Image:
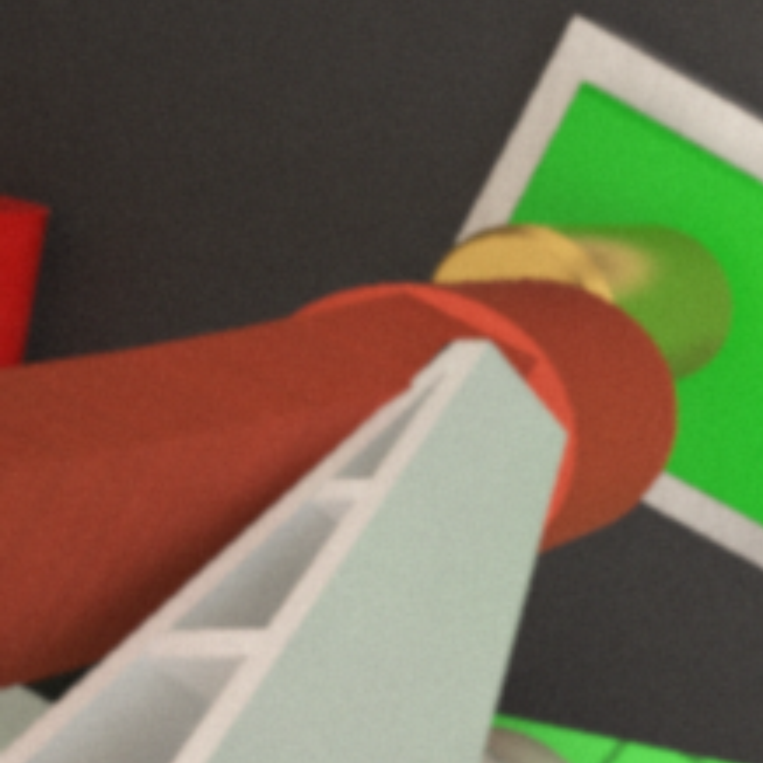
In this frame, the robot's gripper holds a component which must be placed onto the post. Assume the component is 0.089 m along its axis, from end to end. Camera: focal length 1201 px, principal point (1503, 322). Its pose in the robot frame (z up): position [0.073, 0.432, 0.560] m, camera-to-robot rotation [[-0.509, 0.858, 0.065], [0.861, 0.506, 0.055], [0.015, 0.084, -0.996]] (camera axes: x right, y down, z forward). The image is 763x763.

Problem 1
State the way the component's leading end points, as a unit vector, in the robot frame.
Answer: [0.07, -0.11, -0.99]
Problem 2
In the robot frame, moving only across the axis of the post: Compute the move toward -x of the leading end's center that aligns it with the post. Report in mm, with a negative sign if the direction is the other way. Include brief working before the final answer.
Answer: Move toward the bottom of the picture ≈ -9.6 mm, along [0.78, 0.63, 0.00]
Move away from the viewer ≈ 3.9 mm, along [0.63, -0.78, 0.00]
x: -9.6 × 0.78 + 3.9 × 0.63 = -5.0 mm
So: 5.0
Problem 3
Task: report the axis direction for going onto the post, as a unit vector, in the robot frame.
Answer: [0.00, 0.00, -1.00]
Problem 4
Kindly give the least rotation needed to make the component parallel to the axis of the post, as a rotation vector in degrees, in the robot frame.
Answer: [6, 4, 0]
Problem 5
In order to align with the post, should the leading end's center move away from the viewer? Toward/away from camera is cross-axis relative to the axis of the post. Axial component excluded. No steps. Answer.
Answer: Yes
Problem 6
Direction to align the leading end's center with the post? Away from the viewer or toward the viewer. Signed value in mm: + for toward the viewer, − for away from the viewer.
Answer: -3.9
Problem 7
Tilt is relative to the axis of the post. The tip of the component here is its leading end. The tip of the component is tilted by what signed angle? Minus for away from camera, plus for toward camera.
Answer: -7°
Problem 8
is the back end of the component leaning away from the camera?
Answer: no
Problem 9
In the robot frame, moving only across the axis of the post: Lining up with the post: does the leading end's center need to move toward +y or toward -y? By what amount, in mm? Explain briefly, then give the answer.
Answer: Move toward the bottom of the picture ≈ -9.6 mm, along [0.78, 0.63, 0.00]
Move away from the viewer ≈ 3.9 mm, along [0.63, -0.78, 0.00]
y: -9.6 × 0.63 + 3.9 × -0.78 = -9.1 mm
So: -y, 9.1 mm
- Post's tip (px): (510, 317)
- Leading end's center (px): (535, 409)
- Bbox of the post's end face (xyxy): [428, 236, 592, 397]
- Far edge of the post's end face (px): (429, 329)
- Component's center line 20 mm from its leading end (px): (378, 445)
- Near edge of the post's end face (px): (591, 305)
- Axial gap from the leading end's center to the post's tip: 4.3 mm
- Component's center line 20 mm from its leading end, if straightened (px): (345, 447)
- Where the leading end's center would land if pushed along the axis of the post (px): (567, 403)
